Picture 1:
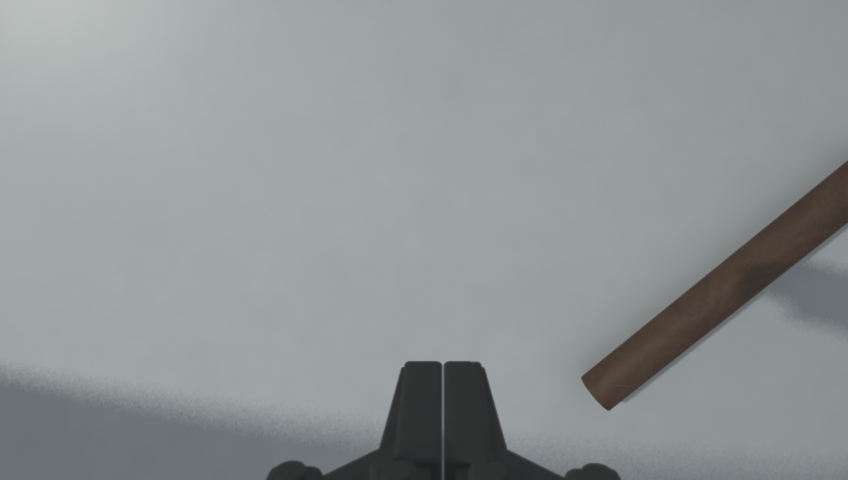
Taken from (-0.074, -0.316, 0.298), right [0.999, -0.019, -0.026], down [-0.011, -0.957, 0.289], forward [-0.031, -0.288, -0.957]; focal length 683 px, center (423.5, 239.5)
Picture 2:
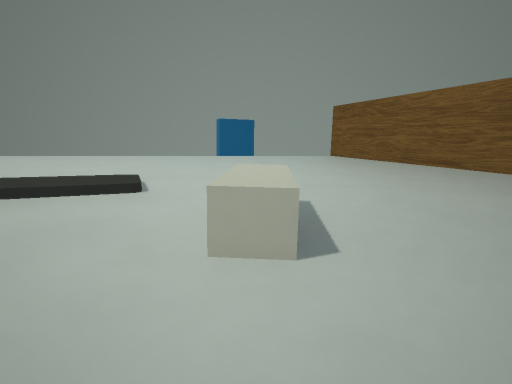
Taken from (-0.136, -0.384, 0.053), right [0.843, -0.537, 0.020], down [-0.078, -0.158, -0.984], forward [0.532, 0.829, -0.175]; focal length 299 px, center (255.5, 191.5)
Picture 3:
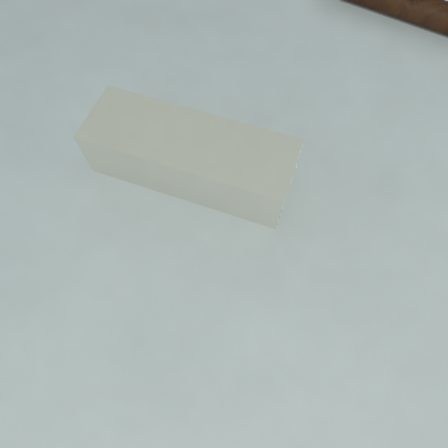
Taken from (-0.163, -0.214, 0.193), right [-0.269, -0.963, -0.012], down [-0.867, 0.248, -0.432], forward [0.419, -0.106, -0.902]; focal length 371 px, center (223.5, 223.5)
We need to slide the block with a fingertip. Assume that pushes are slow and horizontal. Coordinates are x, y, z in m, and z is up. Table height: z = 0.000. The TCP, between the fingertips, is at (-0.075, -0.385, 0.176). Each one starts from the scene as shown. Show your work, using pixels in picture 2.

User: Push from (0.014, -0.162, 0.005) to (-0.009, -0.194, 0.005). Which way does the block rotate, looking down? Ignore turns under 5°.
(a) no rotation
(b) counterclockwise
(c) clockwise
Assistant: Center of mass: (258, 197)
Path: (262, 192) to (260, 201)
The line of the push goes through the center of mass.
That leaves almost no lever to turn it.
Answer: a

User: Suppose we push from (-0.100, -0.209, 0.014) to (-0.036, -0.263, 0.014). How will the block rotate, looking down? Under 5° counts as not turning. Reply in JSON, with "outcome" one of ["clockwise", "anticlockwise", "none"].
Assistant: Center of mass: (258, 197)
Path: (143, 206) to (290, 214)
Looking along the push, its line passes 0.028 m right of the center of mass.
Pushing on the right turns it counterclockwise.
Answer: {"outcome": "anticlockwise"}

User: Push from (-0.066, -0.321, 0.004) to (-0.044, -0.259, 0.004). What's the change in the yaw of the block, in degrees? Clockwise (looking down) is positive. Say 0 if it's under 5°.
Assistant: Center of mass: (258, 197)
Path: (328, 291) to (272, 231)
The line of the push goes through the center of mass.
That leaves almost no lever to turn it.
Answer: 0
